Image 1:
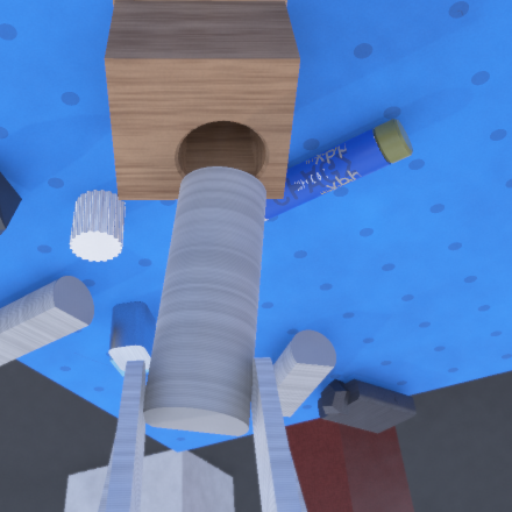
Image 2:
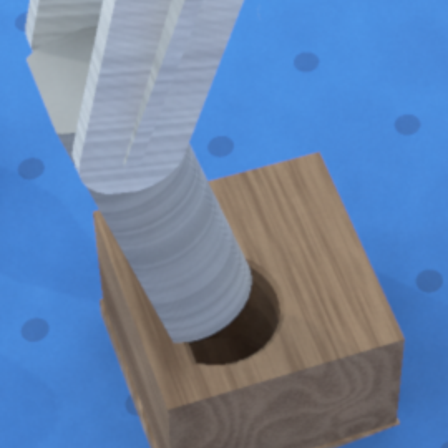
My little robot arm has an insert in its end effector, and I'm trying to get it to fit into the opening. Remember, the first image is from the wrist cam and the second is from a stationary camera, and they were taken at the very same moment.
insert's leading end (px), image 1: (223, 192)
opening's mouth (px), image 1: (222, 158)
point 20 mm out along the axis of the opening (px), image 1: (225, 204)
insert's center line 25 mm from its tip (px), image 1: (213, 267)
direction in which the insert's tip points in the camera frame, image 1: [0.10, -0.80, 0.59]
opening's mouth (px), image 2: (216, 308)
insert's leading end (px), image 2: (190, 290)
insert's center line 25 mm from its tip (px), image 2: (151, 216)
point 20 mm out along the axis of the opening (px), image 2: (214, 254)
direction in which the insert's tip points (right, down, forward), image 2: [0.16, 0.58, 0.80]
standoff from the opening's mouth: 9.3 mm
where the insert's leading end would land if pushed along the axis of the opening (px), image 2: (192, 315)
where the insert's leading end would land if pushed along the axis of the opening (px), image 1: (221, 171)

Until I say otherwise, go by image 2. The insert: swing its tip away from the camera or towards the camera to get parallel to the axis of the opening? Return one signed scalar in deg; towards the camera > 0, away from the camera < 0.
-4

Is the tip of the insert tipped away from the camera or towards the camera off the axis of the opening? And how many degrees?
4 deg towards

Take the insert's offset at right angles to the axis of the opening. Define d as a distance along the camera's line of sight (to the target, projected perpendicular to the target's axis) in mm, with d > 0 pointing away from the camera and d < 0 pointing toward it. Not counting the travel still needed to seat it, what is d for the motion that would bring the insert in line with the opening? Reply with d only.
1.5

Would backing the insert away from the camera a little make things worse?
No

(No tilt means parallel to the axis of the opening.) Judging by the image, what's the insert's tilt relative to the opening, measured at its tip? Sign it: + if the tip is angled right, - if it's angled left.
16°

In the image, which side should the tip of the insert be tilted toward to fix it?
Left

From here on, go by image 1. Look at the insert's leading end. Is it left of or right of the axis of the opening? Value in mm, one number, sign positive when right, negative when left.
-0.4
